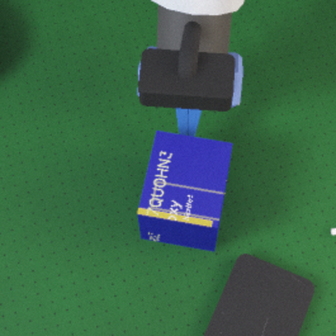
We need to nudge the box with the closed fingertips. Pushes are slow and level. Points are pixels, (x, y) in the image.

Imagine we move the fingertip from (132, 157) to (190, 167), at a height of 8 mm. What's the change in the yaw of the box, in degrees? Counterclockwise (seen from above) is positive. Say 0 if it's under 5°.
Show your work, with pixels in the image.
In the image, it goes mostly right.
The center of mass is at (185, 191). Projected to the push's height, it's at (185, 201).
The push's line passes above the center of mass.
Pushing right, above the center of mass, turns it clockwise.
Answer: -29
